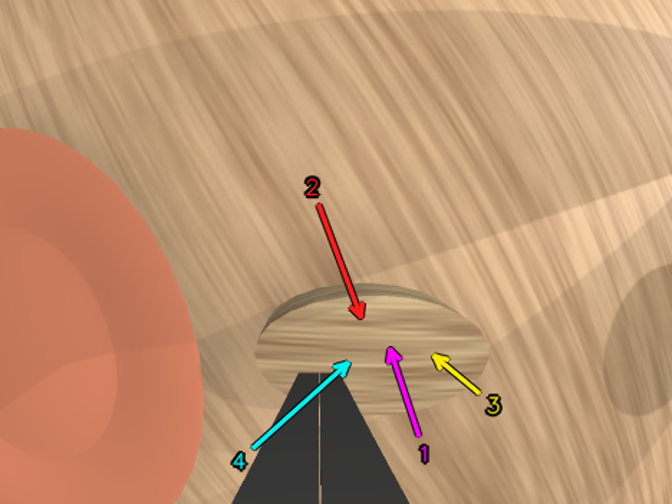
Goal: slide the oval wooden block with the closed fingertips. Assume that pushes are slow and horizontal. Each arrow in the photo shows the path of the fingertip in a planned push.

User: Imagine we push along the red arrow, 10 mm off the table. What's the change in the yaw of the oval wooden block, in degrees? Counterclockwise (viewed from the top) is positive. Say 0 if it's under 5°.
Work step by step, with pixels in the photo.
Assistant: The push goes from (319, 205) to (360, 316).
In the photo, it goes mostly down.
The center of mass is at (371, 346). Projected to the push's height, it's at (369, 342).
The push's line passes through the center of mass.
Pushing down, through the center of mass, slides it with almost no turn.
Answer: 0
